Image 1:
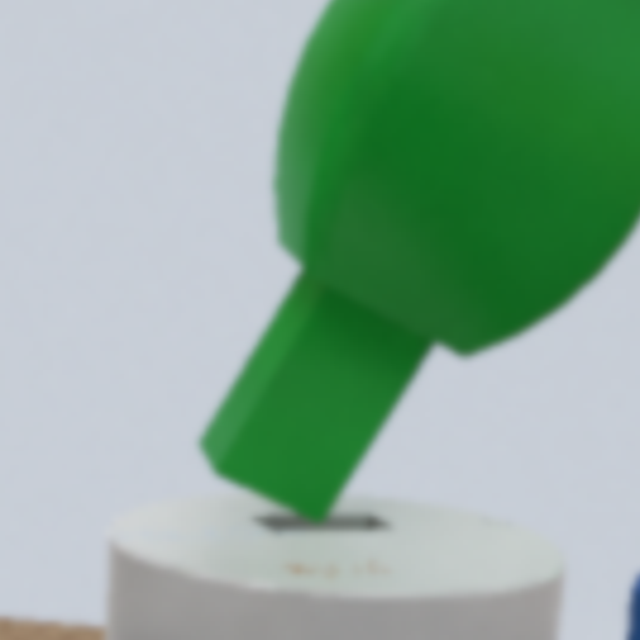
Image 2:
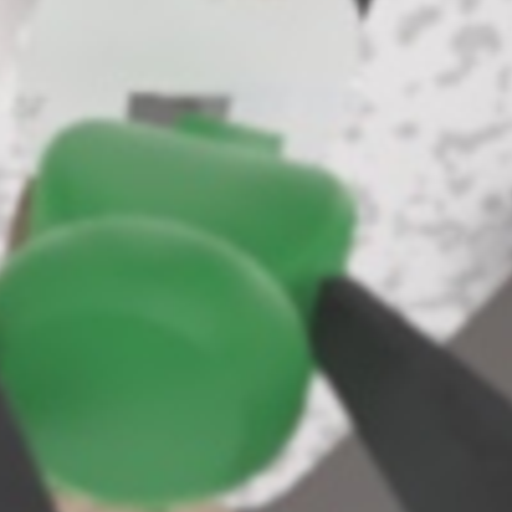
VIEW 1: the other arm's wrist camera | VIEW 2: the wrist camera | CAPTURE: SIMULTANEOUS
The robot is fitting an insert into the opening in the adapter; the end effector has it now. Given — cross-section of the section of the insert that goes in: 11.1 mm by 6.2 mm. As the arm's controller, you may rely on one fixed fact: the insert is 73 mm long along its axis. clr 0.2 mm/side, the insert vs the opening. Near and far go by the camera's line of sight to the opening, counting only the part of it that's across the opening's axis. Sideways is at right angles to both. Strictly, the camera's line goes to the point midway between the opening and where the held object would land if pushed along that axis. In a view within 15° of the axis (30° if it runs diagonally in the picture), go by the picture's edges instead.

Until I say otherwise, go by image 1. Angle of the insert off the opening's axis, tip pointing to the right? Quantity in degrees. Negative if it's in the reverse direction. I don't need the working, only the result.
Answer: -28

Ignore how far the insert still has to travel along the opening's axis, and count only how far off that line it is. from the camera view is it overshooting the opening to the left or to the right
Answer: to the left

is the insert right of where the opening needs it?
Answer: no

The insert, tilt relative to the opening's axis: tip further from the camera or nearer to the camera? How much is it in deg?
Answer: 6° further

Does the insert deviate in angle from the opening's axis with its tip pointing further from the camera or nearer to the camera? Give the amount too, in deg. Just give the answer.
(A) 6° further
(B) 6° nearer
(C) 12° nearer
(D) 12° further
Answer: A
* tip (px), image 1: (258,485)
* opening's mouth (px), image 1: (322,522)
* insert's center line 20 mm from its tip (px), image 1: (379,286)
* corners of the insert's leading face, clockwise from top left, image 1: (199,446), (299,494), (318,523), (214,475)
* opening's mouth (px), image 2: (176,121)
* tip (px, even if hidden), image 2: (230,150)
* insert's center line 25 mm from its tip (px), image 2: (202,216)
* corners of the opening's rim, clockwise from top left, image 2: (128,92), (232,95), (221,149), (119,146)
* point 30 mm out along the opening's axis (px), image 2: (255,293)
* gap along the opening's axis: 3.1 mm
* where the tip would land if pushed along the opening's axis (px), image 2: (222,134)
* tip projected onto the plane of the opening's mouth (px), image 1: (257,520)

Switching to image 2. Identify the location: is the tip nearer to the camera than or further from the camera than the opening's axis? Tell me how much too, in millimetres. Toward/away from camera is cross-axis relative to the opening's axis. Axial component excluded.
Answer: 4.2 mm further

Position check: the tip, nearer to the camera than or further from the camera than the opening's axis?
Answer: further
